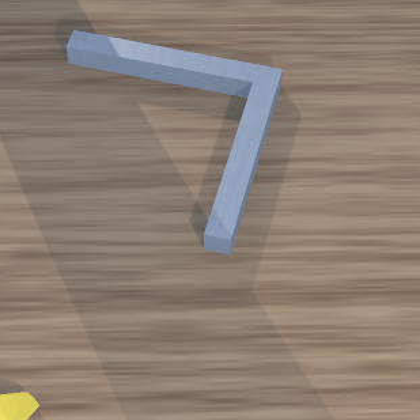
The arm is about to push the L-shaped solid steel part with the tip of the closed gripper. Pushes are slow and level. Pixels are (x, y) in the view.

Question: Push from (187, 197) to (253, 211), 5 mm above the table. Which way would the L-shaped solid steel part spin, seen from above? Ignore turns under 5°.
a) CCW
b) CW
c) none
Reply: a

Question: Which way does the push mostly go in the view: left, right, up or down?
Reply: right
